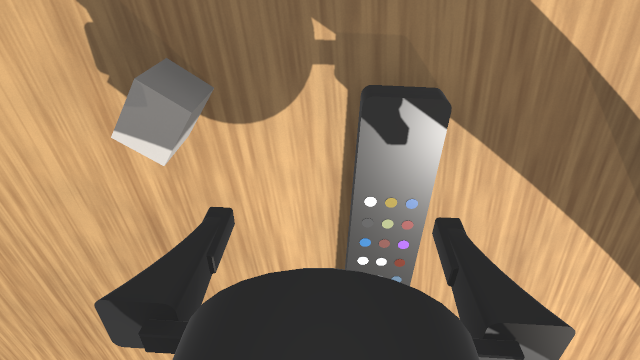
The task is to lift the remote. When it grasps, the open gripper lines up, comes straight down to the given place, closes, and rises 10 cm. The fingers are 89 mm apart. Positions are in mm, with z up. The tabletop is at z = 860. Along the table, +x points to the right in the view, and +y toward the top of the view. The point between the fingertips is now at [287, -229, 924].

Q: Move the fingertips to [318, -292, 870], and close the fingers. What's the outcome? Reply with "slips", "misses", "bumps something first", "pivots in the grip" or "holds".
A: holds

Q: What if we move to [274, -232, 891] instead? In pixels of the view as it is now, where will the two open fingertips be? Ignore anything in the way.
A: [227, 180] and [395, 188]

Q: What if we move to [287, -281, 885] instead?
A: [261, 243] and [405, 250]

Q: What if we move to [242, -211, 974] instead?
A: [46, 266] and [328, 281]

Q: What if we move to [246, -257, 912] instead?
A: [169, 241] and [339, 249]

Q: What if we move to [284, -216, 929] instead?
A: [221, 200] and [434, 210]

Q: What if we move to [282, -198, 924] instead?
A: [212, 155] and [434, 164]

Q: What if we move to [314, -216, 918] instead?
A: [296, 186] and [499, 195]

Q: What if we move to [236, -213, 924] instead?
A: [113, 183] and [317, 192]
